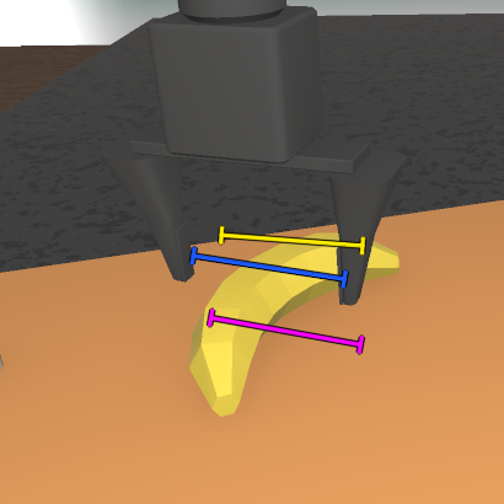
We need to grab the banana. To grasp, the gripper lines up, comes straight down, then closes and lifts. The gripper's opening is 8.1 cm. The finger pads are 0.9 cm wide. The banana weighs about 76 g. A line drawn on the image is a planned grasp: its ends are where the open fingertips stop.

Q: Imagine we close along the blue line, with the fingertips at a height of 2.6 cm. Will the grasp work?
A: No.
